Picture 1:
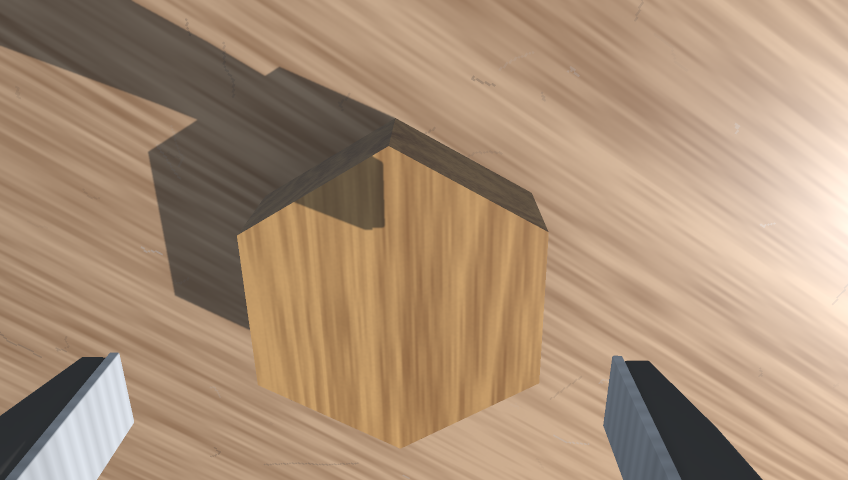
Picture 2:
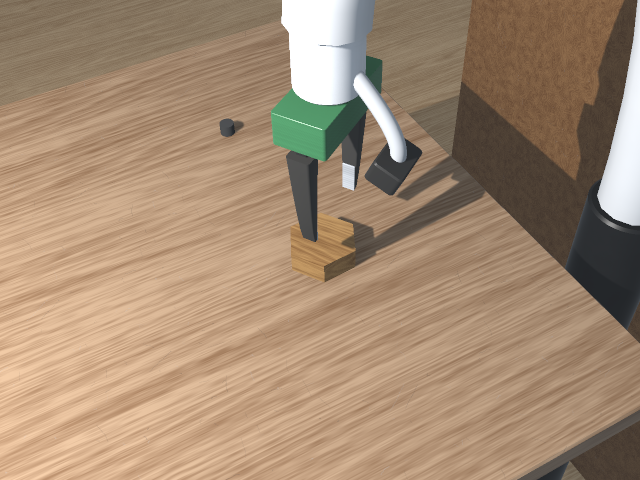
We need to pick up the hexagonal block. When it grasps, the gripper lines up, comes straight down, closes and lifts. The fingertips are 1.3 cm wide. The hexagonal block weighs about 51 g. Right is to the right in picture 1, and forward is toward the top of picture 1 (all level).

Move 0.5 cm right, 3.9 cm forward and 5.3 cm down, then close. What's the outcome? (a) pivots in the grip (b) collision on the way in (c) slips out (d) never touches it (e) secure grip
d
